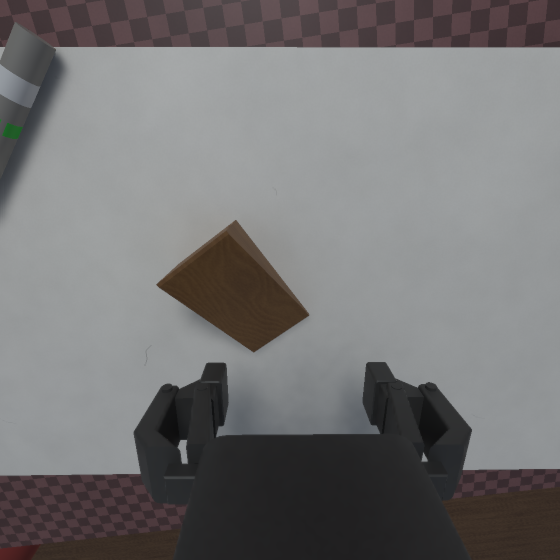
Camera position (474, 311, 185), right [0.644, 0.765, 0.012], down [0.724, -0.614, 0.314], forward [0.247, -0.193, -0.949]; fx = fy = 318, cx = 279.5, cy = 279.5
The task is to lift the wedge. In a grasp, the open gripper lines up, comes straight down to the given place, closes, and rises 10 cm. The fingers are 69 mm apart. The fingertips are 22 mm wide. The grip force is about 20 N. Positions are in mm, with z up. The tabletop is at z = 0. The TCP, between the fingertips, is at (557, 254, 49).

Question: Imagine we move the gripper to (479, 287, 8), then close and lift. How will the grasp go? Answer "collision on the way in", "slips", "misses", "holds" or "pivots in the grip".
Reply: slips
